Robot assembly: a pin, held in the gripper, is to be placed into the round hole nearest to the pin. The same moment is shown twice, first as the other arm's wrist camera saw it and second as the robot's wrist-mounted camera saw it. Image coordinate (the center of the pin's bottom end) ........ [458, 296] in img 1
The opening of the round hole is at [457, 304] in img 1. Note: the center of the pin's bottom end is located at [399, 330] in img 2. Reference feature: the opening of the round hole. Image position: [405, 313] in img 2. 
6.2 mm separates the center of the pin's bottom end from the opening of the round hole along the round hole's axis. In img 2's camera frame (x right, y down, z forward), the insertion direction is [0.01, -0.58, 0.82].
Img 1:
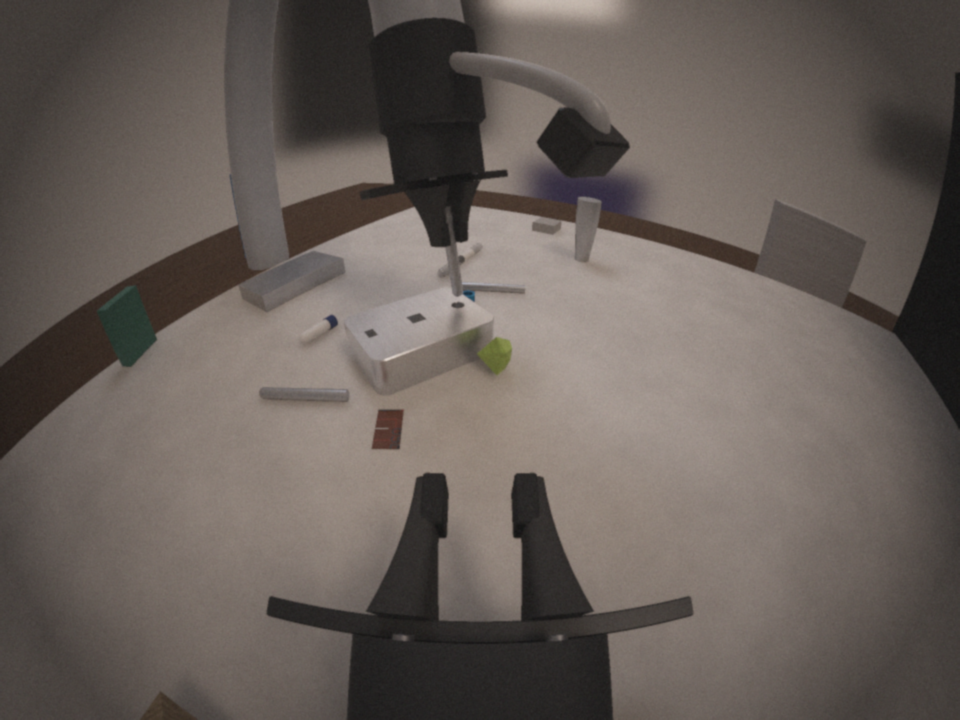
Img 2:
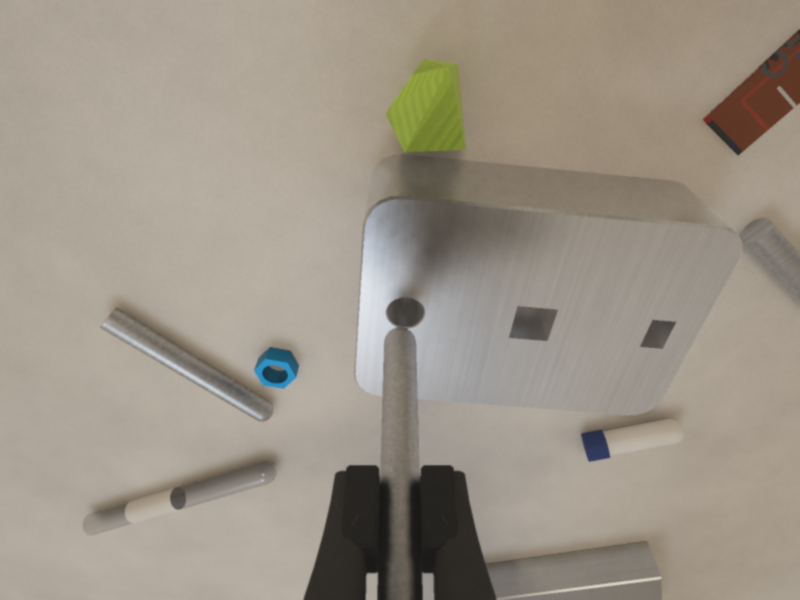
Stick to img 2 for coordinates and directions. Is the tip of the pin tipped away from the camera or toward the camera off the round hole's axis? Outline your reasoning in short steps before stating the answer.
If it were straight, the pin would be seen about 39° from end-on
It's seen about 50° from end-on
Its rear end leans 50 - 39 = 11° away from the camera, so its tip points toward the camera
Answer: toward

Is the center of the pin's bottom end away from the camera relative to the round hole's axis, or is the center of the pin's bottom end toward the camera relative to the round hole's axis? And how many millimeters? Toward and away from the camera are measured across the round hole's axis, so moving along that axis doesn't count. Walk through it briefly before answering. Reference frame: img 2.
Img 2: tip at [399, 330], round hole at [405, 313]
Img 1: tip at [458, 296], round hole at [457, 304]
Let g be the gap along the axis, d the offset away from img 2's camera, and s the offset to the right in img 2
s ≈ -1.4 mm
In img 2 it looks 4.6 mm out along the axis: 0.6 g + 0.8 d + 0.01 s = 4.6
In img 1 it looks 6.3 mm out along the axis: 0.88 g + 0.37 d - 0.29 s = 6.3
Solving: g = 6.2 mm, d = 1.1 mm
Answer: away, 1.1 mm
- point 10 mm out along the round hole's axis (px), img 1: [457, 292]
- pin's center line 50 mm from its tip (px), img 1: [448, 229]
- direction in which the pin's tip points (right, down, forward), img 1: [0.12, 0.87, 0.47]
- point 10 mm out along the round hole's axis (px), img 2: [405, 337]
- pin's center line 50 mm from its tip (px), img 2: [399, 529]
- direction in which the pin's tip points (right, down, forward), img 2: [0.00, -0.73, 0.68]
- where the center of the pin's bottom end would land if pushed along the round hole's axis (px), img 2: [400, 316]
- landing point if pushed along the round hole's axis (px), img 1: [458, 303]
